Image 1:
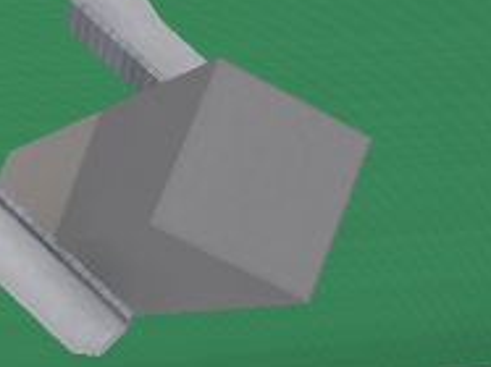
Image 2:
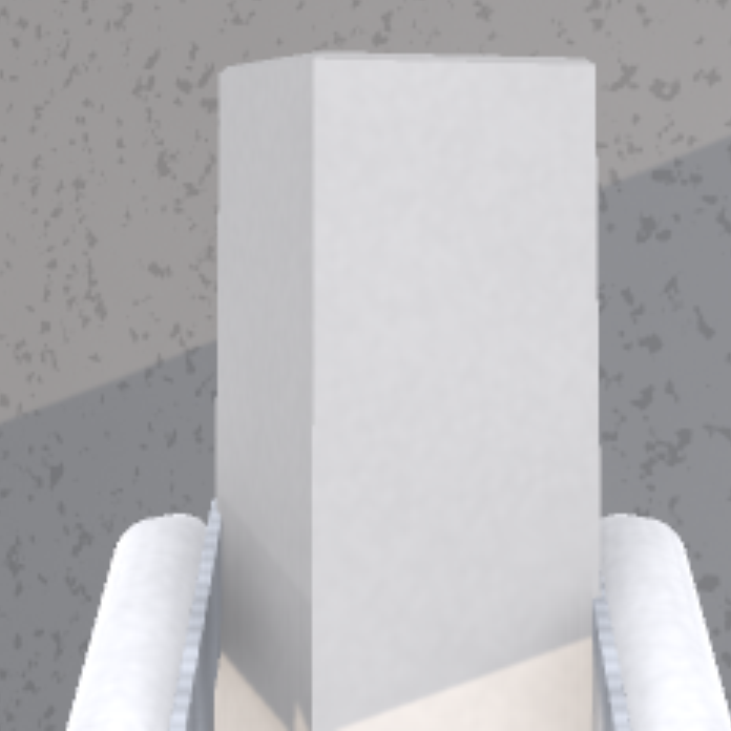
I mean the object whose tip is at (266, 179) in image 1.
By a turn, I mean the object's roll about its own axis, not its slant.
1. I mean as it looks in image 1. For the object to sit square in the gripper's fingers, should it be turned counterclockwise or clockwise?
Clockwise
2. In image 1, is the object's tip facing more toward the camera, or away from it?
Toward
